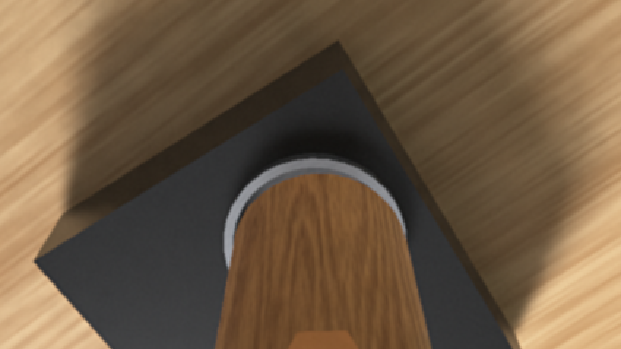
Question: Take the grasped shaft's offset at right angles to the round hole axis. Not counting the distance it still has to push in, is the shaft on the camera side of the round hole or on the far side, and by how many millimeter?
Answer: On the camera side, 13.4 mm.

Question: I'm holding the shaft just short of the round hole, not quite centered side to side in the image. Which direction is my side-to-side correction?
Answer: Leftward.
